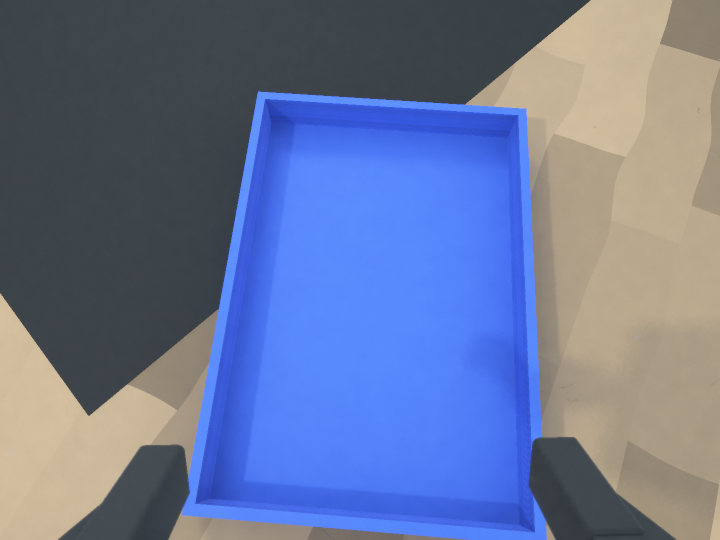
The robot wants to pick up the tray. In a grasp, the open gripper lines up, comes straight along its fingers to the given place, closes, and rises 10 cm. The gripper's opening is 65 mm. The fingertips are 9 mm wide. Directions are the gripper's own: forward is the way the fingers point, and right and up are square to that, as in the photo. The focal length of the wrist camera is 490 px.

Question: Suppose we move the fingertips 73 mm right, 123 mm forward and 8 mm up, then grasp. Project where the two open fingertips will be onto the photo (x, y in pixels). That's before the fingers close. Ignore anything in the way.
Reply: (449, 262) and (600, 259)

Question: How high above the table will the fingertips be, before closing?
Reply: 18 mm

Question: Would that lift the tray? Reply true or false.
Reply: true

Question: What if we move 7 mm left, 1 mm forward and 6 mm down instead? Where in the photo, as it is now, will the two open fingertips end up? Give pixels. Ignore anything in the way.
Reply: (158, 493) and (489, 486)

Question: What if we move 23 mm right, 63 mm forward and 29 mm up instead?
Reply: (323, 248) and (540, 244)

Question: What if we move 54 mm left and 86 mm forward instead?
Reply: (114, 315) and (295, 312)

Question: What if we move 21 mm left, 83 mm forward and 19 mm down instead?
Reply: (209, 366) and (389, 363)

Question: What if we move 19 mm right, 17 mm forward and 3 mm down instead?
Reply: (298, 429) and (586, 423)

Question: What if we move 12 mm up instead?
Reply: (181, 413) and (534, 407)
